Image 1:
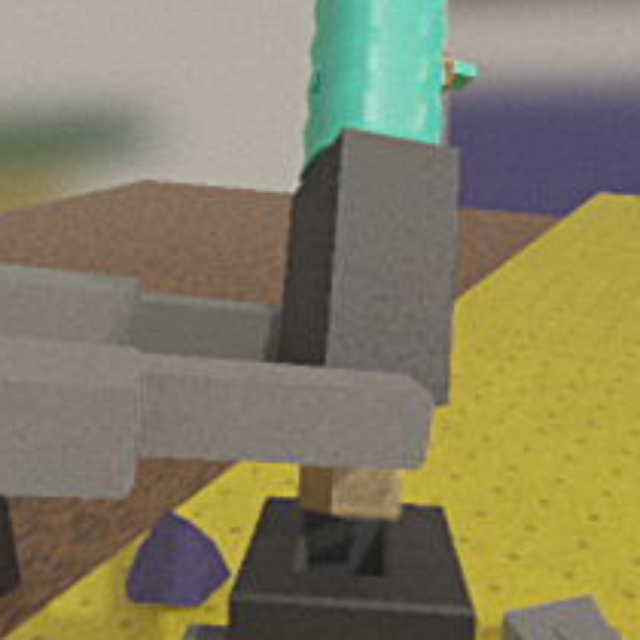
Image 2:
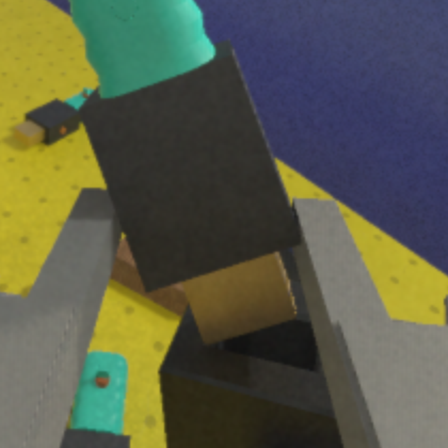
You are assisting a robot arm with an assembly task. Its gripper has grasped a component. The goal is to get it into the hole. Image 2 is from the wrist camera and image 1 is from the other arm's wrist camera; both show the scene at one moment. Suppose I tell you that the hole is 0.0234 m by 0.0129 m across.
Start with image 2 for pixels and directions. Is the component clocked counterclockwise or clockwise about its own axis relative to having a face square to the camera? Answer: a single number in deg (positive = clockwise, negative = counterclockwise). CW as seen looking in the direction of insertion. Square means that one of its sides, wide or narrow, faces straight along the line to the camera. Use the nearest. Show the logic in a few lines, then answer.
Across its tip, its midline runs from (207, 328) to (292, 302)
Square to the camera, that would run from (208, 333) to (290, 297)
So it's rolled about 10° clockwise
Answer: +10
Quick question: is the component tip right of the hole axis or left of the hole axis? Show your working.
Tip at (249, 315), hole at (264, 331)
Gap along the axis ≈ 3.5 mm
Pushed straight in, it lands at (250, 328)
Its miss has a component of 13.9 px left
Scale that way ≈ 4.36 px/mm
Offset = 13.9 / 4.36 = 3.2 mm
Answer: left
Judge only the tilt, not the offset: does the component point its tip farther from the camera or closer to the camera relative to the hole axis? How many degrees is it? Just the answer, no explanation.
closer, 7 degrees
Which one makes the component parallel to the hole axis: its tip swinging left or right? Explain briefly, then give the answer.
Tip at (249, 315)
50 mm back along its center line: (174, 113)
If it were straight, that would be at (233, 111)
The difference has a component of 61.0 px left
At about 4.44 px/mm, that's 61.0 / 4.44 = 13.7 mm
Its tail end leans asin(13.7 / 50) = 16° that way, so its tip points right
Answer: left
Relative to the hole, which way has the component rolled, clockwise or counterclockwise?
counterclockwise
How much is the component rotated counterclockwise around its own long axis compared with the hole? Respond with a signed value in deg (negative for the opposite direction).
+18
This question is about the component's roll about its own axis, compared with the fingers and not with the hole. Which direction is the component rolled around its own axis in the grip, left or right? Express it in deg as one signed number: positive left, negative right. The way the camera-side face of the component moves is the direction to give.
0
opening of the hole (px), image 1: (344, 540)
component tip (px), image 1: (344, 512)
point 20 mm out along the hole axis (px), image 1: (348, 420)
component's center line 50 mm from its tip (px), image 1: (363, 227)
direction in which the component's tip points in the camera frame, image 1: [-0.08, 0.97, -0.22]
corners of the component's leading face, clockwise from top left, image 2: (208, 312), (289, 287), (295, 318), (207, 345)
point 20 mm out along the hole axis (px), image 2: (259, 252)
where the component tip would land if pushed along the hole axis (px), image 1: (343, 532)
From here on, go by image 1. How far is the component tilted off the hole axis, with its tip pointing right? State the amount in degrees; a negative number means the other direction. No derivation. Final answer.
-2
